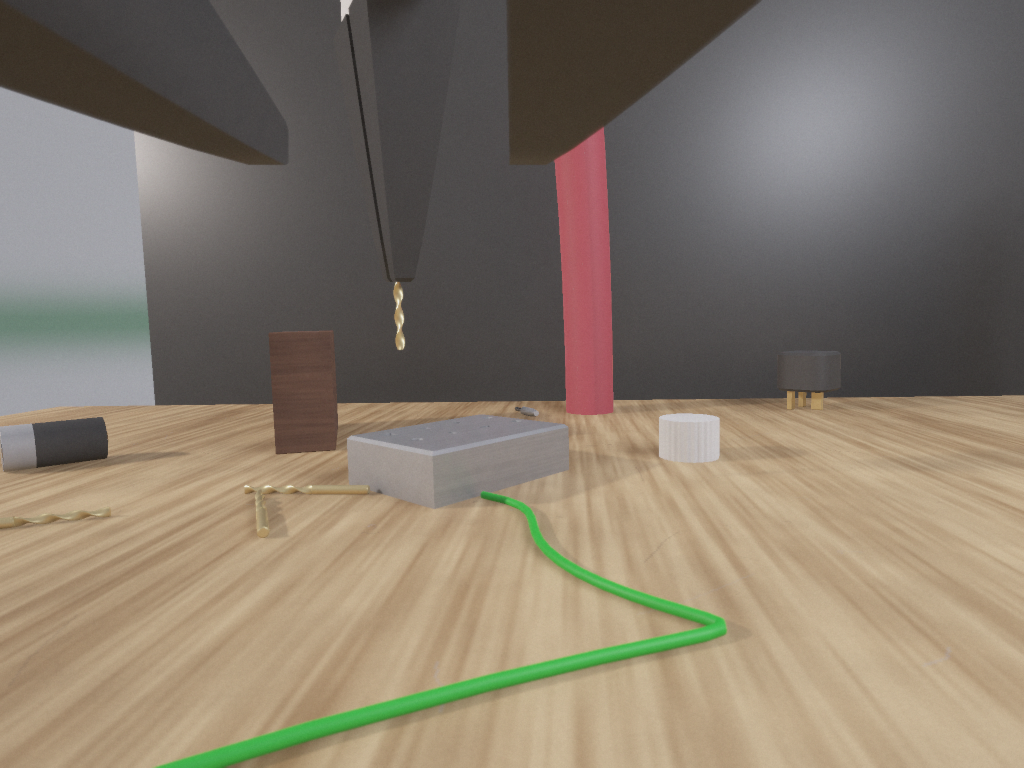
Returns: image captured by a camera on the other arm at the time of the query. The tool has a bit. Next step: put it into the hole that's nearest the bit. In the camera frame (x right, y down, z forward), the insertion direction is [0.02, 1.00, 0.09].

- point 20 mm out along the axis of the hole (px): [415, 396]
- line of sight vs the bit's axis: 88°

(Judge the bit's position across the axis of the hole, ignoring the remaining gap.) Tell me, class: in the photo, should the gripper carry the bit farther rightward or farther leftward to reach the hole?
It should carry it farther rightward.

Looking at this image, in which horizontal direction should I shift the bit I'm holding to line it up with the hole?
To the right.

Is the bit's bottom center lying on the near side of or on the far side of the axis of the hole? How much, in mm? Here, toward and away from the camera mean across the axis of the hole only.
Unclear from this view: probably between 9.0 mm to the near side and 2.0 mm to the far side. A closer look or another angle would help.
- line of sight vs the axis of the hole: 80°
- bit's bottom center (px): [400, 349]
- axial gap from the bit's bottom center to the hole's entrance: 42.3 mm
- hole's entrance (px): [416, 439]
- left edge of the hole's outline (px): [411, 439]
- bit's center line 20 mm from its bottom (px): [398, 305]
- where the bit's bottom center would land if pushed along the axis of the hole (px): [404, 440]
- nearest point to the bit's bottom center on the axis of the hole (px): [413, 348]
